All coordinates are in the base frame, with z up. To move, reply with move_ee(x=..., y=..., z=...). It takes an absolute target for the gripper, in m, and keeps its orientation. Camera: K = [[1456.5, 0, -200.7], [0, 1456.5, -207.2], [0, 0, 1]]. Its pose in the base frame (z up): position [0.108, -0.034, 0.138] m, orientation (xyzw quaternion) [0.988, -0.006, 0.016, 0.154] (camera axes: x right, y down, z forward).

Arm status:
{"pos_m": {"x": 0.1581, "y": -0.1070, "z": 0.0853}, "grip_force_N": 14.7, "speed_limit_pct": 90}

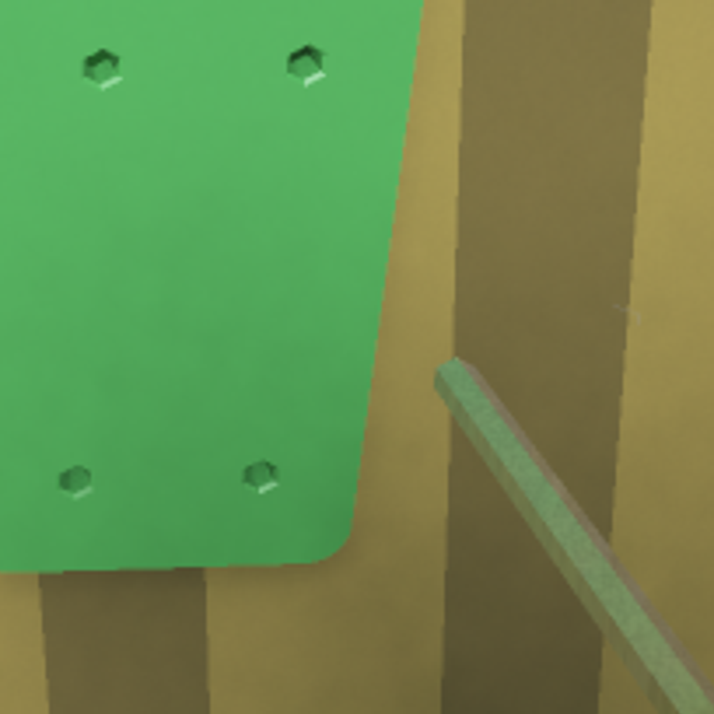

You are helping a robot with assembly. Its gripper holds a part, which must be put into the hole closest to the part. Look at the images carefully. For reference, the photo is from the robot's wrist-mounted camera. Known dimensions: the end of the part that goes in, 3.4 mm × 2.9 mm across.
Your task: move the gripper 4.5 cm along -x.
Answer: move_ee(x=0.1131, y=-0.1070, z=0.0853)
